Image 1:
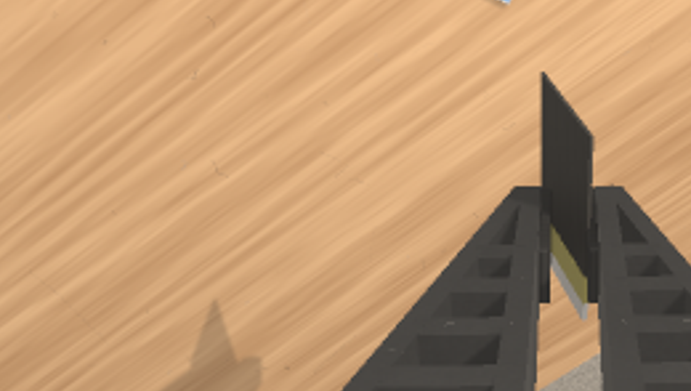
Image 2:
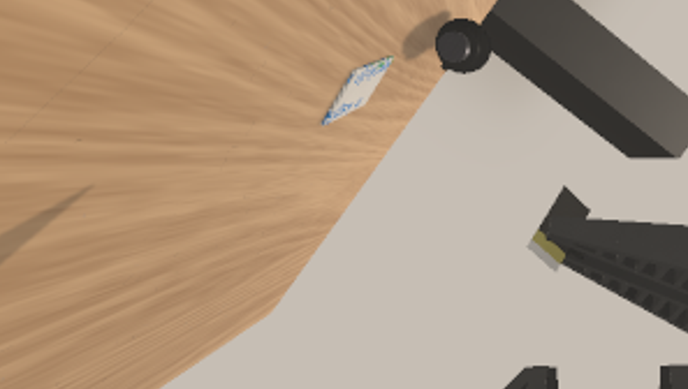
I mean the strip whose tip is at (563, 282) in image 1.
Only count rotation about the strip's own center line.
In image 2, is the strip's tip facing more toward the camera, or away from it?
Toward
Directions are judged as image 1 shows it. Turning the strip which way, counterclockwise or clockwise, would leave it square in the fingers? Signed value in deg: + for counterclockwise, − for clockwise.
-25
